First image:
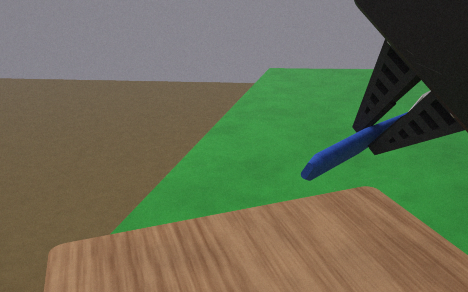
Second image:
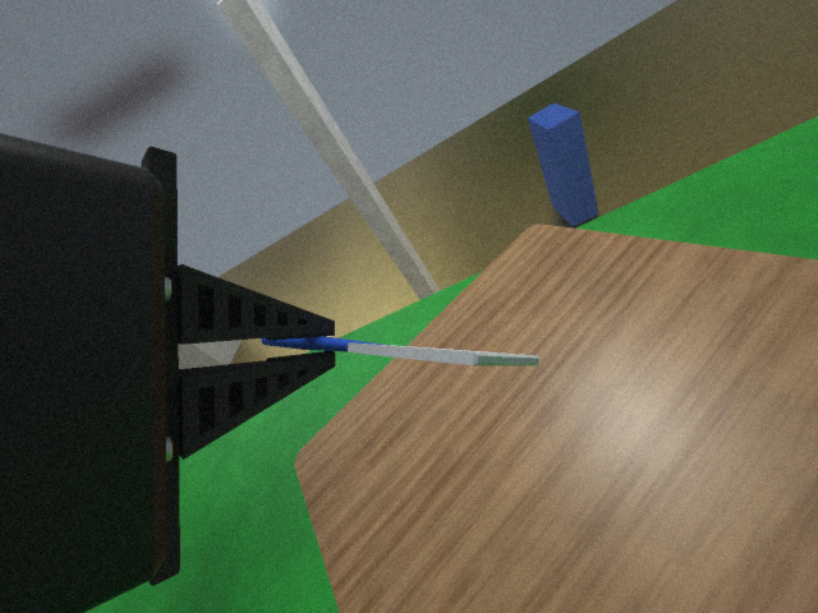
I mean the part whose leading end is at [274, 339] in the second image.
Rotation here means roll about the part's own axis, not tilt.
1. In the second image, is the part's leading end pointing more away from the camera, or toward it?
away
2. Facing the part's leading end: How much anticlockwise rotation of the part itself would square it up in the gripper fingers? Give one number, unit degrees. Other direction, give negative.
-8
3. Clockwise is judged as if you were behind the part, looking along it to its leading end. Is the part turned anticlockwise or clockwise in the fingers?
clockwise
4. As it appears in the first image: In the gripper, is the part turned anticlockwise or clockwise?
anticlockwise
